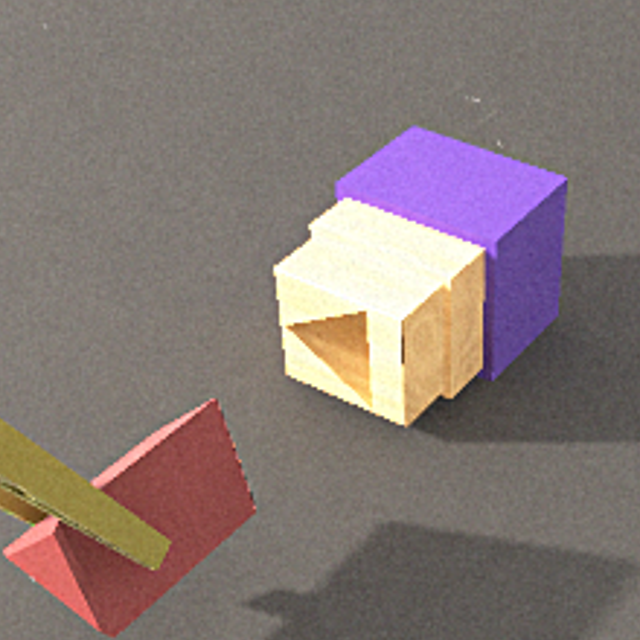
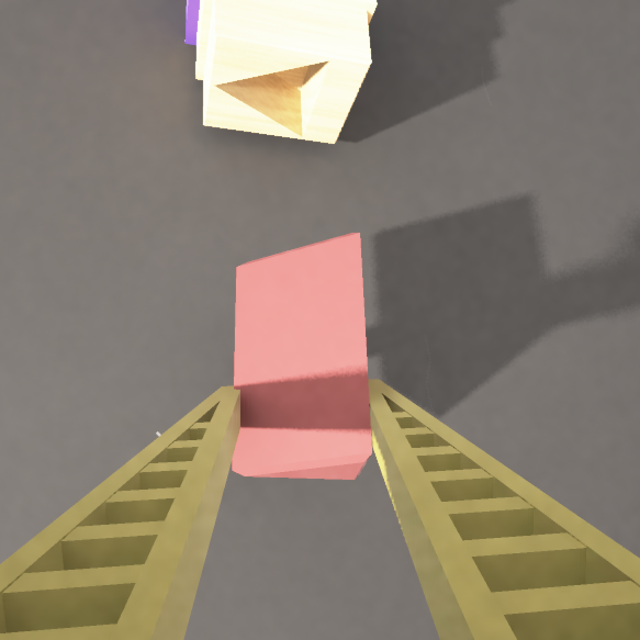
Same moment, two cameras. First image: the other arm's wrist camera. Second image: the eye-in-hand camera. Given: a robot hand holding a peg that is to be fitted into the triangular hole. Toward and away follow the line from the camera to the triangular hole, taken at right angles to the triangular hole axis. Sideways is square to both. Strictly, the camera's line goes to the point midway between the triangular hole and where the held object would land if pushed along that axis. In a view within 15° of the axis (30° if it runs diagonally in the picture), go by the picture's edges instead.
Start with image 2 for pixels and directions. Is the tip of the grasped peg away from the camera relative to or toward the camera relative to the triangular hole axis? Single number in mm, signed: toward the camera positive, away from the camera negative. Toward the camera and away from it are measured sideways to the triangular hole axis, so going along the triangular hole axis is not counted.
7.3
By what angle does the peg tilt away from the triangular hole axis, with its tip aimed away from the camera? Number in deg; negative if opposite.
1
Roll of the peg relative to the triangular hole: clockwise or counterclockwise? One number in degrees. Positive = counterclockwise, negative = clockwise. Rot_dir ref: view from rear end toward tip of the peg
13
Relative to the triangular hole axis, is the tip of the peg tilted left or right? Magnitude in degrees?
Right, 1°
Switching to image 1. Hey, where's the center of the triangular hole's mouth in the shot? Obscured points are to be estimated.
(340, 349)
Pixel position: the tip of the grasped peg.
(212, 445)
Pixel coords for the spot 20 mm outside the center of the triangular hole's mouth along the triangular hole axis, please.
(287, 395)
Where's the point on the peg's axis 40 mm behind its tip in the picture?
(69, 562)
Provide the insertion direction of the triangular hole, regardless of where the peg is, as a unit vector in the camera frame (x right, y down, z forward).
[0.53, -0.60, 0.59]
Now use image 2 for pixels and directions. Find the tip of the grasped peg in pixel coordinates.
(315, 261)
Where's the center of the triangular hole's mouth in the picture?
(282, 96)
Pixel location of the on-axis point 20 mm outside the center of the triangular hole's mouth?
(285, 165)
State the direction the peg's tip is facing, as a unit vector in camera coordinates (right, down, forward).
[-0.05, -0.94, 0.35]
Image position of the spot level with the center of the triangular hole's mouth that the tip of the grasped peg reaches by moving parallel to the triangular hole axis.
(306, 75)
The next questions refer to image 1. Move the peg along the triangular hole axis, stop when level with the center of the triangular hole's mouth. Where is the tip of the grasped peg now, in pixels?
(352, 325)
